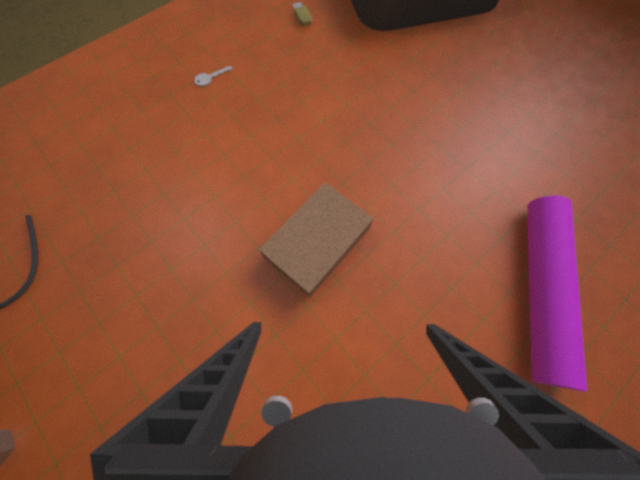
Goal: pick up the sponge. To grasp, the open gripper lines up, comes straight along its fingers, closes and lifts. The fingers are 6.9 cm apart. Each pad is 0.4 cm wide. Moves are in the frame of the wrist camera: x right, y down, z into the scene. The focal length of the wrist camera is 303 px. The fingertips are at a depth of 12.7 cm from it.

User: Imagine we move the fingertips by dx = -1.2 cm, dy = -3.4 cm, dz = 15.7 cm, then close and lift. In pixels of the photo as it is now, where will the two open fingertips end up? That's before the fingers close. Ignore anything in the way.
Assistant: (281, 242) and (355, 242)

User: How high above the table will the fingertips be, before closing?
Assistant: 2.2 cm

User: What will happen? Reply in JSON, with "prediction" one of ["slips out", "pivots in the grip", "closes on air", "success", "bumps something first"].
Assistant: {"prediction": "bumps something first"}

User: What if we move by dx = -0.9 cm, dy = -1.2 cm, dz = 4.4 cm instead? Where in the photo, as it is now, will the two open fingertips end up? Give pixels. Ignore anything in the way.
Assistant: (260, 283) and (382, 284)

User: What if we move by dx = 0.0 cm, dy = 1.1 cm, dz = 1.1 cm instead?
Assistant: (265, 343) and (417, 345)

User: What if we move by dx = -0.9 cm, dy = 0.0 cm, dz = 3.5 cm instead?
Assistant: (257, 308) and (386, 309)

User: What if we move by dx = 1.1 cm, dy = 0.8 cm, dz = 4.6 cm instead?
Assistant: (296, 318) and (417, 319)
